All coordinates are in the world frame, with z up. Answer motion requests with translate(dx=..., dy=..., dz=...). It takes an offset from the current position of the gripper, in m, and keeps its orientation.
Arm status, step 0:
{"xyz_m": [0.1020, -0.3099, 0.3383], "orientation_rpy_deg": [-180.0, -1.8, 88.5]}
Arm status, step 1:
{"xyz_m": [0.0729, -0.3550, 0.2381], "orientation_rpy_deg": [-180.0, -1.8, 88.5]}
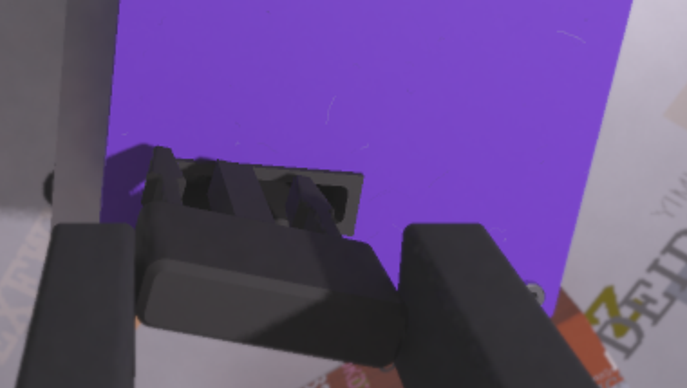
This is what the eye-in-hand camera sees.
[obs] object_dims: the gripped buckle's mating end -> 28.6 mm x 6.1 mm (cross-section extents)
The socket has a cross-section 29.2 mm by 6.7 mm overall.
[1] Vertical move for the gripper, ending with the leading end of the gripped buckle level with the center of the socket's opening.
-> translate(dx=0.0000, dy=0.0000, dz=-0.0024)
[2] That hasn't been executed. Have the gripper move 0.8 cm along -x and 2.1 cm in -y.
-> translate(dx=-0.0080, dy=-0.0210, dz=0.0000)
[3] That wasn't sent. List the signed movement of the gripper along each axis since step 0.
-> [-0.0291, -0.0451, -0.1002]
